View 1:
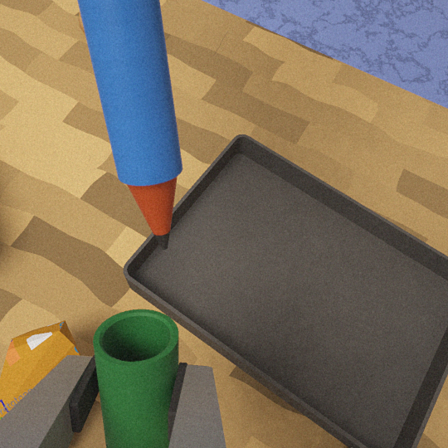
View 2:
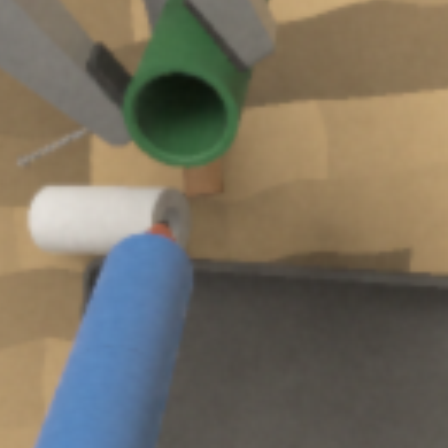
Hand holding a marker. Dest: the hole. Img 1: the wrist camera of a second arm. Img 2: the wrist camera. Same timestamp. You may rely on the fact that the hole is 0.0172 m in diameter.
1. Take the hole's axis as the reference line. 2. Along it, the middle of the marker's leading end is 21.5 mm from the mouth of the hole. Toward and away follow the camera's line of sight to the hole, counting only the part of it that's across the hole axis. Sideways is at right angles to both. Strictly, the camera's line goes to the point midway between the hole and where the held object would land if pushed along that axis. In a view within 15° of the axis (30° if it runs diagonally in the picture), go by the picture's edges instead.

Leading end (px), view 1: (164, 248)
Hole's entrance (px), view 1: (136, 335)
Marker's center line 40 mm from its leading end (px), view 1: (133, 79)
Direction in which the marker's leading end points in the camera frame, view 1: [0.08, 0.85, 0.53]
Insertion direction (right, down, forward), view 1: [-0.05, 0.89, 0.46]
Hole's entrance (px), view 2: (180, 117)
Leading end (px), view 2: (163, 223)
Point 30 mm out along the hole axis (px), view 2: (153, 198)
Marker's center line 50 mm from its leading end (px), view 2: (121, 365)
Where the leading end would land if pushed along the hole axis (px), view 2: (182, 164)
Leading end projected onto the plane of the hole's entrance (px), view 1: (165, 317)
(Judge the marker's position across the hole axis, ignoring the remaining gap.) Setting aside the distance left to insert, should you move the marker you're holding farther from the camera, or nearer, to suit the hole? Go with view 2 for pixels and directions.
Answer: Nearer
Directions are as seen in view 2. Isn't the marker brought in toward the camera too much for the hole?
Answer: No
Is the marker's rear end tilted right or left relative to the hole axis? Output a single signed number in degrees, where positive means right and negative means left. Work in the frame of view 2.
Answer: 0
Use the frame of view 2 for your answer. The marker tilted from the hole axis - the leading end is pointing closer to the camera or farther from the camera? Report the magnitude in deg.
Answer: Farther, 9°
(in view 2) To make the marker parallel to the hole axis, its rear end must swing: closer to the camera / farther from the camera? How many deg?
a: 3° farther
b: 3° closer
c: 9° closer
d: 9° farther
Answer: d
